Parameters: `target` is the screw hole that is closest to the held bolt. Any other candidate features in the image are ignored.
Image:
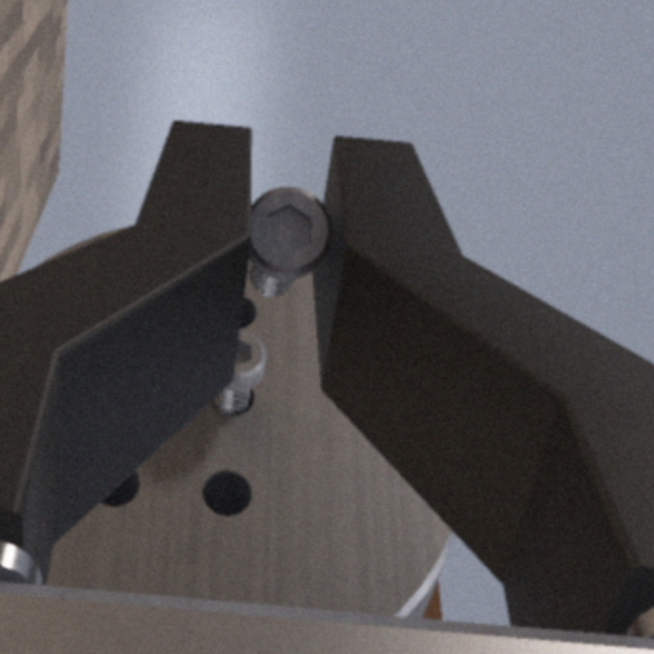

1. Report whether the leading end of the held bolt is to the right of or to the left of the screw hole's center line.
Right
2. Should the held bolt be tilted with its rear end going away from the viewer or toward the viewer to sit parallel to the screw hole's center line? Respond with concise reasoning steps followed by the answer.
If it were straight, the held bolt would be seen about 40° from end-on
It's seen about 9° from end-on
Its rear end leans 40 - 9 = 31° toward the viewer, so its tip points away from the viewer
Answer: Away
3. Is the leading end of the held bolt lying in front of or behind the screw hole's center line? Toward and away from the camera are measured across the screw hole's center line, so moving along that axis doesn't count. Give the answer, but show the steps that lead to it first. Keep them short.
Tip at [271, 274], screw hole at [226, 492]
Gap along the axis ≈ 43.3 mm
Pushed straight in, it lands at [238, 483]
Its miss has a component of 11.7 px away from the viewer
Scale that way ≈ 6.96 px/mm
Offset = 11.7 / 6.96 = 1.7 mm
Answer: Behind
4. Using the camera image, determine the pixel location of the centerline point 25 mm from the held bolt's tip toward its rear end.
[287, 232]
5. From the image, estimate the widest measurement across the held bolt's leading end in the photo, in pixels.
45 px
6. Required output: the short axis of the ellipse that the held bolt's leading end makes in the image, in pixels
44 px
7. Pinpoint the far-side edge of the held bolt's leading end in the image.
[275, 252]
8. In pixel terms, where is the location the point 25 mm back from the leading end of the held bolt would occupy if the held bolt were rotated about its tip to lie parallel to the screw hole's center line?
[298, 105]
